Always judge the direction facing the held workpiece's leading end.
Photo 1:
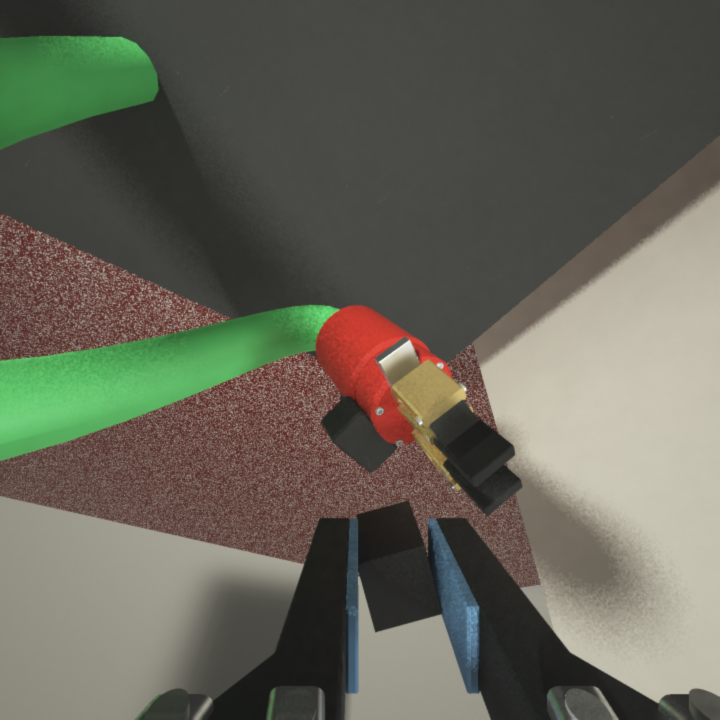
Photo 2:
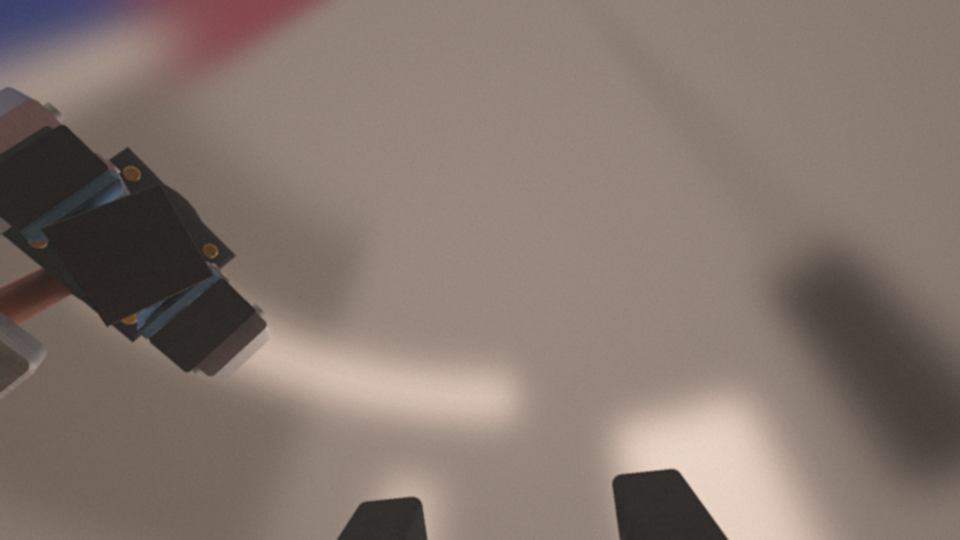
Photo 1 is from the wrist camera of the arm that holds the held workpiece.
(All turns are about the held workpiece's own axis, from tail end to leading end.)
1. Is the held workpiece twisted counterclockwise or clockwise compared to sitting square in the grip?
clockwise
